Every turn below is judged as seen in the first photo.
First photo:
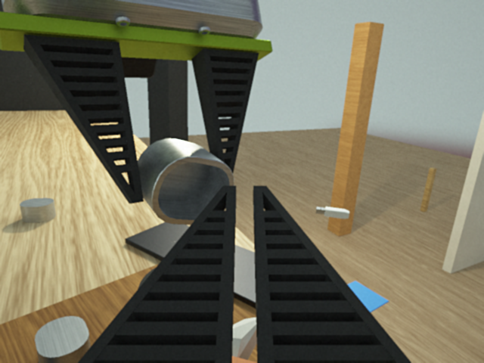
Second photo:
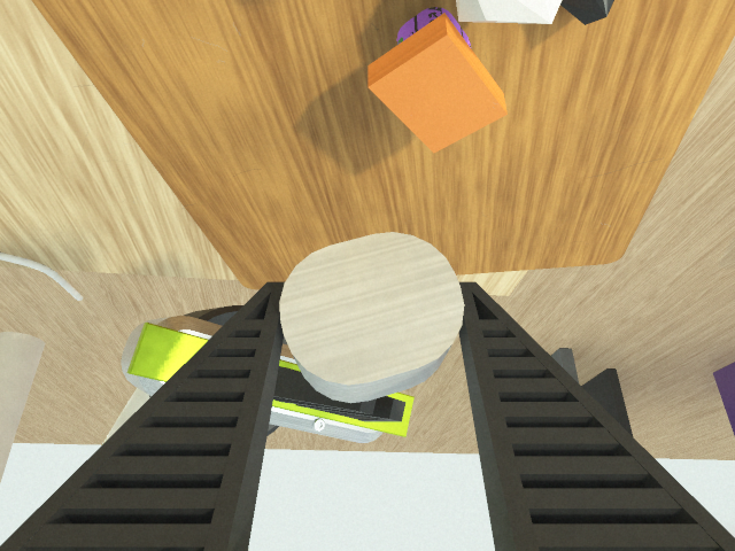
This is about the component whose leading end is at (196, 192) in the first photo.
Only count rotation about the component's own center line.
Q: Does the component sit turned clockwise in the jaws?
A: Yes
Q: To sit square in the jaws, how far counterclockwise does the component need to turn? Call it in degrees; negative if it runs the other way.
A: 16.6
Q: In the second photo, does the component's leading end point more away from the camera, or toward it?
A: Away
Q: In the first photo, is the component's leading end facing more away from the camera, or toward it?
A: Toward
